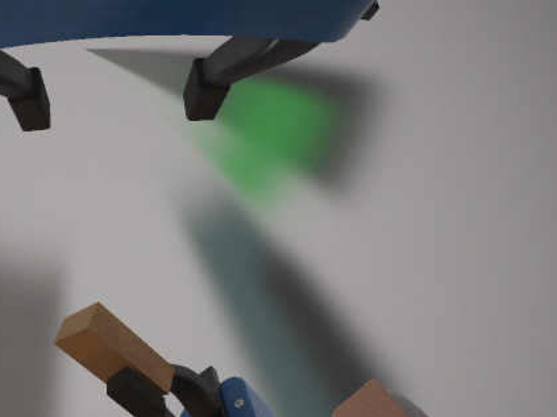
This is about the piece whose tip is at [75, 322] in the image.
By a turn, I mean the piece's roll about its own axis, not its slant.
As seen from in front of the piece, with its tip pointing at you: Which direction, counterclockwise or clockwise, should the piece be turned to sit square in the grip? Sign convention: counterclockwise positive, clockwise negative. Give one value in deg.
24
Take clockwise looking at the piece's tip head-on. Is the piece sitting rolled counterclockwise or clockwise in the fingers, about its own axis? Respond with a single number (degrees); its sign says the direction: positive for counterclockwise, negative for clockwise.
-24
